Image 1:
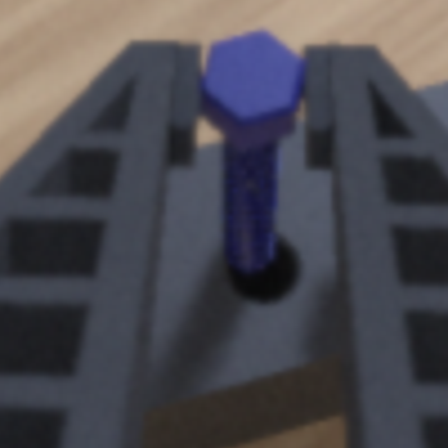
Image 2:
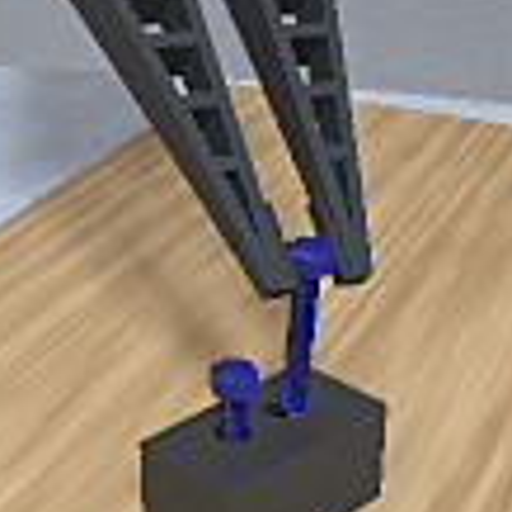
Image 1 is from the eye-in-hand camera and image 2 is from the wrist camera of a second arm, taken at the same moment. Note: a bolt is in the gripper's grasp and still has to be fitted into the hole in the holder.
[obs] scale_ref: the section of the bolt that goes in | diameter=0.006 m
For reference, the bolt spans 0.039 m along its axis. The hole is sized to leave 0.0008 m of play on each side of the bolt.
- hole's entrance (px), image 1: (263, 268)
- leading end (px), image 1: (248, 246)
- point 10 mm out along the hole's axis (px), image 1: (270, 233)
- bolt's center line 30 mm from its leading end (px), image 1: (251, 117)
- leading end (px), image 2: (292, 408)
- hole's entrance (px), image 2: (280, 406)
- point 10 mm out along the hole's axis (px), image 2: (281, 366)
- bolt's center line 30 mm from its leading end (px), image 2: (305, 283)
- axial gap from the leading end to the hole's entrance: 0 mm
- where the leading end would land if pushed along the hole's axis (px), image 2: (292, 409)
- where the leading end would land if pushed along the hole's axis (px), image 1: (247, 247)

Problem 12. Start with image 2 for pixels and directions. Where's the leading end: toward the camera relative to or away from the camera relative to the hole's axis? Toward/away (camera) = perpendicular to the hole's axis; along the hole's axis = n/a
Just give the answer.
toward

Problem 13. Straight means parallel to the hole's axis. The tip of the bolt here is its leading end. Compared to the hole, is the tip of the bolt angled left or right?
Left.

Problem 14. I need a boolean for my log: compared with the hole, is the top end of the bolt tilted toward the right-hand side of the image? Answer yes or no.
yes
